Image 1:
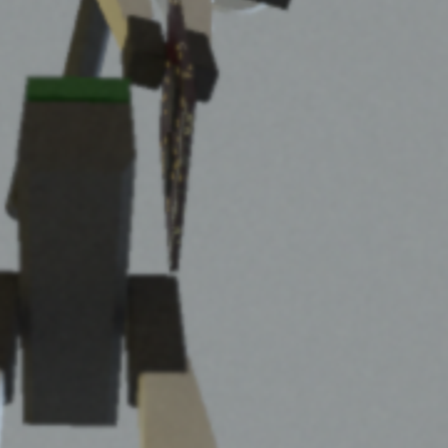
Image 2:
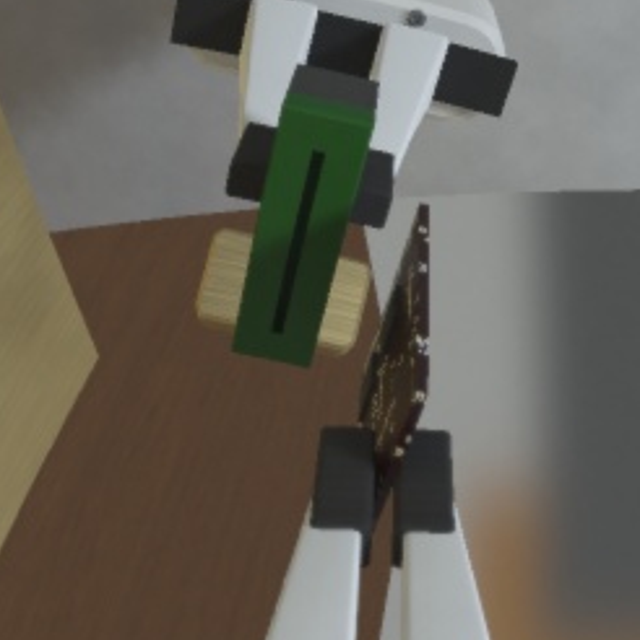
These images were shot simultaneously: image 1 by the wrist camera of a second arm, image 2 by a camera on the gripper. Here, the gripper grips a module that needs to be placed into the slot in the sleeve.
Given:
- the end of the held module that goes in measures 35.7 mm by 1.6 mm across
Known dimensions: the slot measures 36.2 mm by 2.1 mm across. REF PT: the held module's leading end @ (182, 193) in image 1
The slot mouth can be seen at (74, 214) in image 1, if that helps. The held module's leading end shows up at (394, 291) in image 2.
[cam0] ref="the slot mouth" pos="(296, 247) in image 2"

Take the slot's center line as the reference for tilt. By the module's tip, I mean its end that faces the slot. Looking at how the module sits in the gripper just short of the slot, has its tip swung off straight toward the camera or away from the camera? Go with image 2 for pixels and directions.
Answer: Its tip has swung 5.1° toward the camera.
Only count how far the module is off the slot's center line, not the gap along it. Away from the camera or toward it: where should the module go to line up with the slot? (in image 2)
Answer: Toward it
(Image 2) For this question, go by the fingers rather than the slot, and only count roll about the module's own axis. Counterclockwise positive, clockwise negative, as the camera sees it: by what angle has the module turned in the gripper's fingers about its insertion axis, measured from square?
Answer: -13.2°
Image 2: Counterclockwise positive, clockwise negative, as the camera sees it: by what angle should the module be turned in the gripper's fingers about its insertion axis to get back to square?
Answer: 13.2°
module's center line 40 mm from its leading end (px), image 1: (169, 71)
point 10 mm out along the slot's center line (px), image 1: (75, 181)
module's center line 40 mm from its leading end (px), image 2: (385, 464)
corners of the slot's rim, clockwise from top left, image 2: (312, 150), (325, 153), (282, 334), (270, 332)
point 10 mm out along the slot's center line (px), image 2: (289, 276)
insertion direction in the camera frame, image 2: [0.01, -0.69, 0.73]
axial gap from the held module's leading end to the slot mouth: 5.5 mm
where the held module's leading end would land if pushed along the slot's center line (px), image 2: (395, 275)
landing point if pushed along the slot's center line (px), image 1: (185, 212)
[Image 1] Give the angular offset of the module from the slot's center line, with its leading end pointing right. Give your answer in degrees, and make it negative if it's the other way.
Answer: -1.2
